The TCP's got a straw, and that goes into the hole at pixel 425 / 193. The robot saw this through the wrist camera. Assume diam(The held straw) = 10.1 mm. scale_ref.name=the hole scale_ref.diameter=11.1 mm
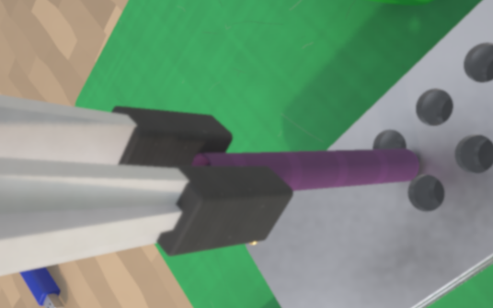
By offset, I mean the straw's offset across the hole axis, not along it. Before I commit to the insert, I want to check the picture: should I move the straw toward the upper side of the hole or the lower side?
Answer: Move it toward the lower side in the picture.

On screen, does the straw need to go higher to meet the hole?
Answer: No

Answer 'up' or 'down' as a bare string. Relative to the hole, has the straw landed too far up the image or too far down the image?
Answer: up

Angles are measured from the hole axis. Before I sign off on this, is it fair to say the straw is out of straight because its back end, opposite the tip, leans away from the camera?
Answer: Yes

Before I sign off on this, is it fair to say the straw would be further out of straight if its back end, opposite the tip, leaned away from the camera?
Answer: Yes

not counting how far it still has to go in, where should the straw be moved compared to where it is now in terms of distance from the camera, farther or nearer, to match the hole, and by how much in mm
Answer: nearer, 6 mm
